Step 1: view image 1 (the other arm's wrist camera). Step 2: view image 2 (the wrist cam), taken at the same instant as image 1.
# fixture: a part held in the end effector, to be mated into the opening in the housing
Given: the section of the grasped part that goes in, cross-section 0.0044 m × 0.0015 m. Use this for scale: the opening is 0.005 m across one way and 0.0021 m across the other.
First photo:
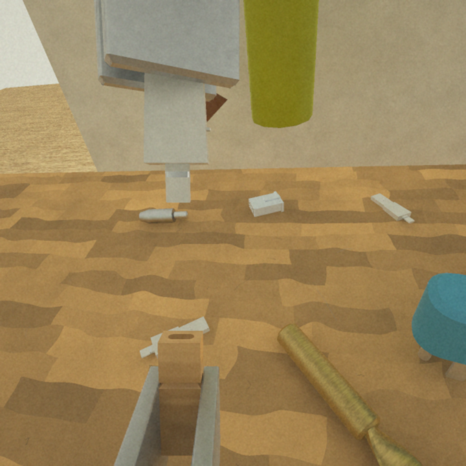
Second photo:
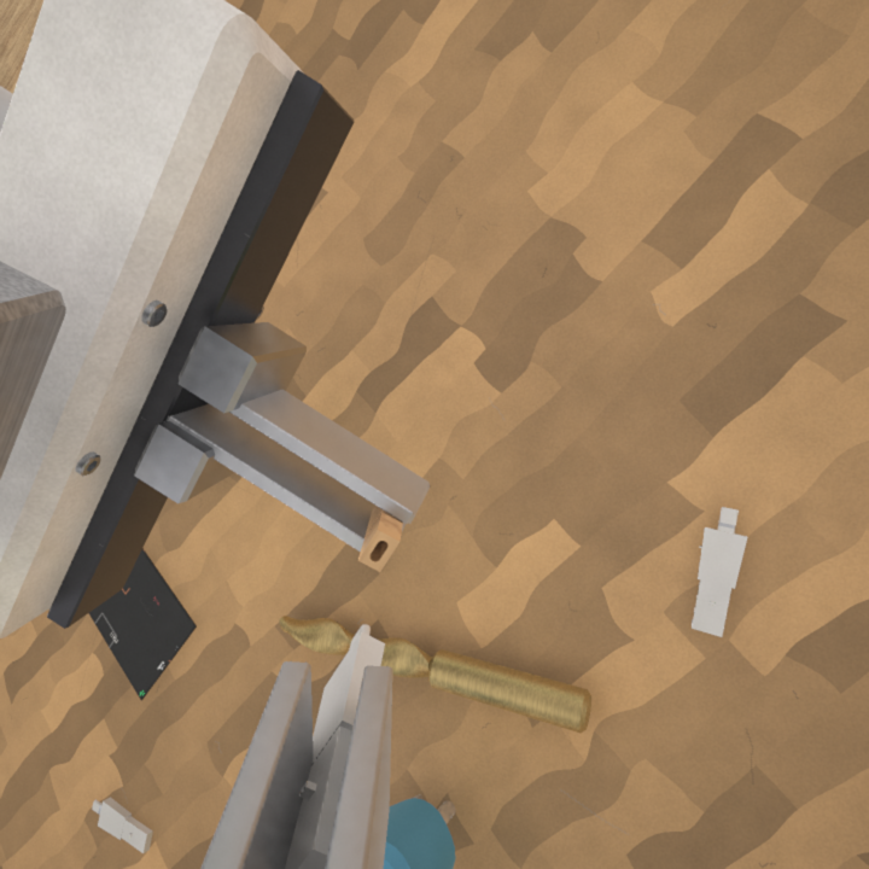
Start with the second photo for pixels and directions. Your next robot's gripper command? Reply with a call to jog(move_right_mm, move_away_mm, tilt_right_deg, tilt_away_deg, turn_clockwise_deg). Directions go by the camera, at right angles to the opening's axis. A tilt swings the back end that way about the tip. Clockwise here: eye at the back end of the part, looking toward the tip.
jog(-0.2, -0.1, 0, 0, 0)
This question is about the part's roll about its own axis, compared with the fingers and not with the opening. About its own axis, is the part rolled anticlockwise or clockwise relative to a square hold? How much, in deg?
28.5° clockwise
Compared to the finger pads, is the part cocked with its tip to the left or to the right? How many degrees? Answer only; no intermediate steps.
0.3° left
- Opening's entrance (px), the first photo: (181, 336)
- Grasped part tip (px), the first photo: (178, 202)
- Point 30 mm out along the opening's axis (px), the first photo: (177, 175)
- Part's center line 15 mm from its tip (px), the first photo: (176, 115)
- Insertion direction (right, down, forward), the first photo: [0.00, 0.99, 0.13]
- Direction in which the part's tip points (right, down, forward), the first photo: [0.00, 0.99, 0.13]
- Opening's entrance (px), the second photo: (378, 551)
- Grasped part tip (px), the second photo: (361, 635)
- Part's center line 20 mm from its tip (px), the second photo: (337, 743)
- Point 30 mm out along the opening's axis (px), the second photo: (355, 655)
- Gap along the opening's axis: 25.2 mm
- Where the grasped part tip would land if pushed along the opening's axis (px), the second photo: (379, 551)
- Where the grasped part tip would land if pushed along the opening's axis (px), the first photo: (181, 336)
